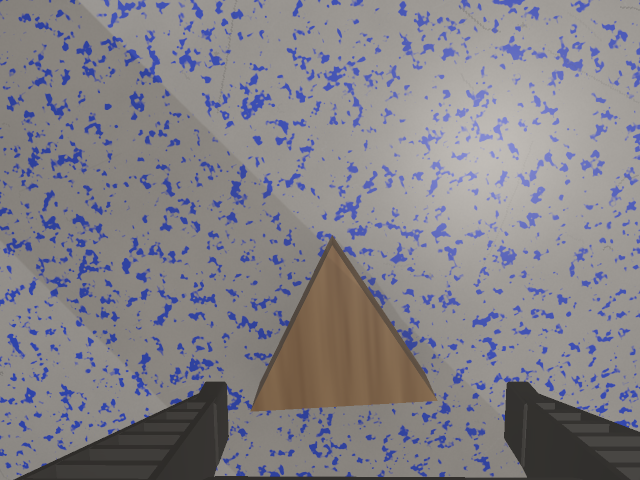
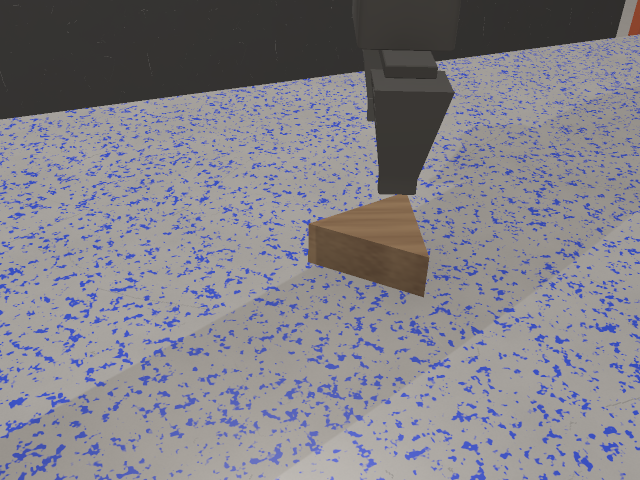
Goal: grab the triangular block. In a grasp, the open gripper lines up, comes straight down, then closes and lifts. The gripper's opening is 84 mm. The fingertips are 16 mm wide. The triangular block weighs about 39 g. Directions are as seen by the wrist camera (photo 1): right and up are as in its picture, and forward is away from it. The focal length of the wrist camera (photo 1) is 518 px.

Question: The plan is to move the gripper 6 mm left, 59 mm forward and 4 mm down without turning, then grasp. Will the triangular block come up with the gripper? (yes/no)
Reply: yes

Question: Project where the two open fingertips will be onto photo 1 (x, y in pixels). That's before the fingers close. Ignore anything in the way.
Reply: (239, 372) and (440, 372)

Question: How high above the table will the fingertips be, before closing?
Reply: 12 mm

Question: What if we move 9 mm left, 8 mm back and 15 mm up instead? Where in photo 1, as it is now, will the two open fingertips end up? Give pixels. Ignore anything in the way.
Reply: (192, 366) and (483, 366)

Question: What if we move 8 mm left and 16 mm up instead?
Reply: (201, 359) and (477, 358)

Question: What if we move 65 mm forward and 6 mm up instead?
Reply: (254, 347) and (450, 347)

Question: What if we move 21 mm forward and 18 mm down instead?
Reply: (238, 442) and (483, 443)

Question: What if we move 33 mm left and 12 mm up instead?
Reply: (121, 369) and (396, 369)

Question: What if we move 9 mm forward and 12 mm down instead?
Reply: (233, 437) and (494, 438)
